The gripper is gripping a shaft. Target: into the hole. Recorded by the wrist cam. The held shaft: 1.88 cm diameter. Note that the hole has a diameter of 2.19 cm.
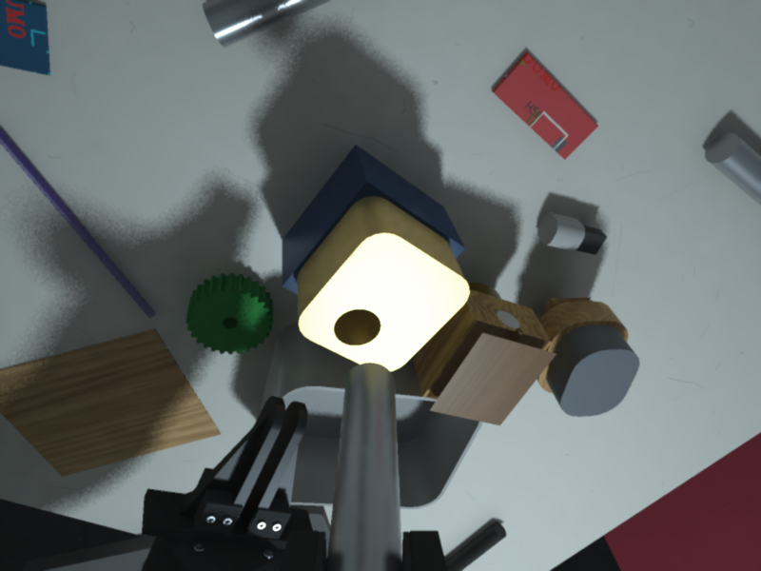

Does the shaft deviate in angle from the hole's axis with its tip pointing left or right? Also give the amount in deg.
right, 7°
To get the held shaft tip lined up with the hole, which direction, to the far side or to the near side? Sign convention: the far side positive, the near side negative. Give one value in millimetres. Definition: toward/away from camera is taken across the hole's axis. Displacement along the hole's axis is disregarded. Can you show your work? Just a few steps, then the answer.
Tip at [370, 383], hole at [357, 327]
Gap along the axis ≈ 44.4 mm
Pushed straight in, it lands at [357, 312]
Its miss has a component of 15.3 px to the near side
Scale that way ≈ 1.72 px/mm
Offset = 15.3 / 1.72 = 8.9 mm
Final answer: +8.9
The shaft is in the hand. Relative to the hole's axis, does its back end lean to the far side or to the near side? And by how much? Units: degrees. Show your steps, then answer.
Tip at [370, 383]
50 mm back along its center line: [367, 476]
If it were straight, that would be at [391, 499]
The difference has a component of 22.5 px to the near side
At about 1.96 px/mm, that's 22.5 / 1.96 = 11.5 mm
Its back end leans asin(11.5 / 50) = 13° that way, so its tip points to the far side
Final answer: near side, 13°
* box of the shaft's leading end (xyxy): [345, 362, 394, 404]
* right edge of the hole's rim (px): [381, 323]
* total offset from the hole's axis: 9.0 mm
